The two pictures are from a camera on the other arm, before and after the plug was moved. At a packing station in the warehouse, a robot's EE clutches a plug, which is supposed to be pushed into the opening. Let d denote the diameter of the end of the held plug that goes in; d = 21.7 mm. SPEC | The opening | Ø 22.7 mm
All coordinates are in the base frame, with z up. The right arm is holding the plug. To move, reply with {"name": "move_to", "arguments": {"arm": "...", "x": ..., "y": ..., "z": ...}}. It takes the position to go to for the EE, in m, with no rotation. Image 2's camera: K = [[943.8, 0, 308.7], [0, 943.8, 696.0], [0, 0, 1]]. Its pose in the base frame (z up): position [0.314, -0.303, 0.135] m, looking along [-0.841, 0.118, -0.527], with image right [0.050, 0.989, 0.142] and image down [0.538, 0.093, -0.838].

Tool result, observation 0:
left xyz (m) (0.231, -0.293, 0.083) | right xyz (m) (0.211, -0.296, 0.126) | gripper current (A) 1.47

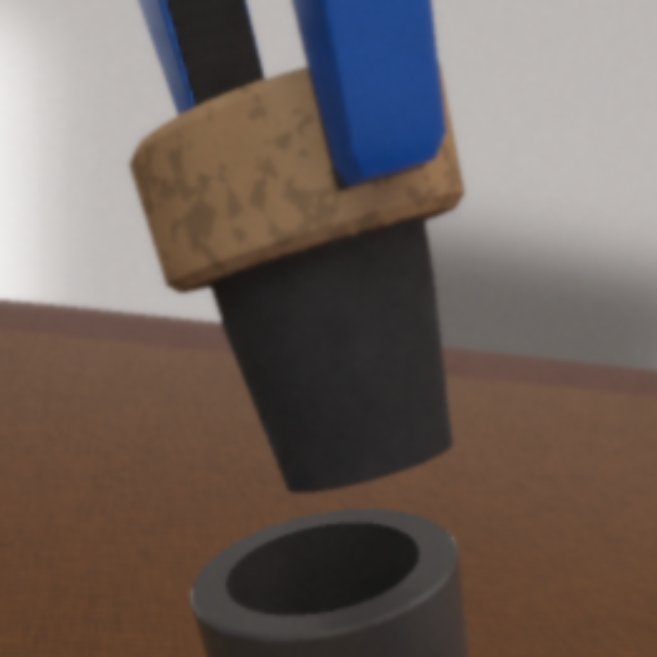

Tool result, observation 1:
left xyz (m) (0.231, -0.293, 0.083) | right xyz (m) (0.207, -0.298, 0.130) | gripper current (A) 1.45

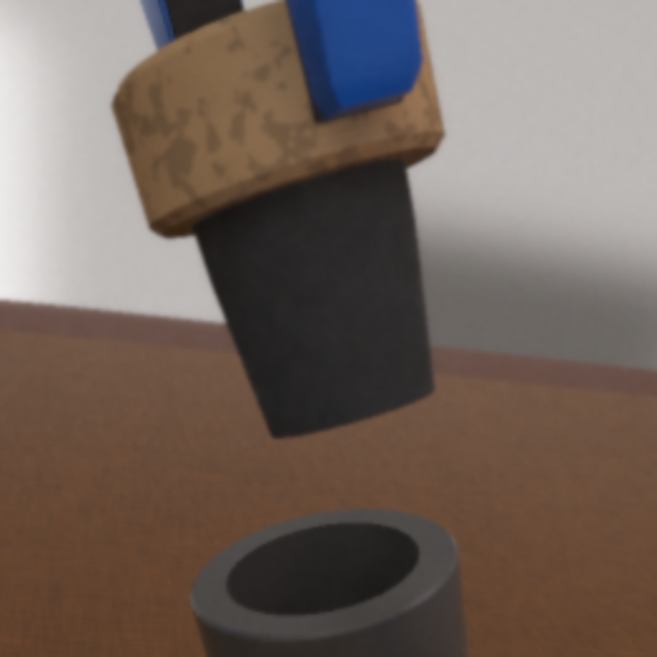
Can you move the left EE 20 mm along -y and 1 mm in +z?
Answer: {"name": "move_to", "arguments": {"arm": "left", "x": 0.231, "y": -0.313, "z": 0.084}}
